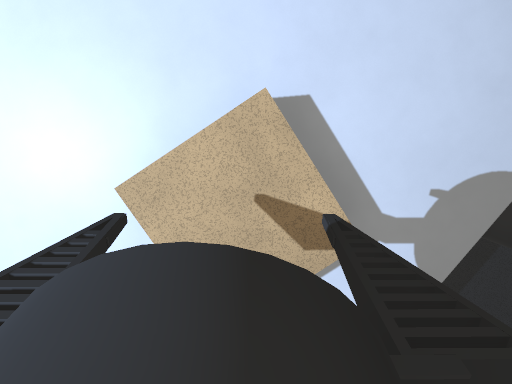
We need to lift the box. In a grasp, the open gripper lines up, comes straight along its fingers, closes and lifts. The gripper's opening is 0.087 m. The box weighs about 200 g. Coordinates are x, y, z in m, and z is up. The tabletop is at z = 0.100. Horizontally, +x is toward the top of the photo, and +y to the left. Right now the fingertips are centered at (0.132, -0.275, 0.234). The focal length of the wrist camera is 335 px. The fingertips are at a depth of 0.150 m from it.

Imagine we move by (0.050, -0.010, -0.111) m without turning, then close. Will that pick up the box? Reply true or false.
false

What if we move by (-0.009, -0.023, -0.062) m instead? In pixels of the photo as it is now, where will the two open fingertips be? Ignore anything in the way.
(200, 211) and (337, 211)

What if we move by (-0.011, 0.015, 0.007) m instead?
(87, 245) and (291, 246)
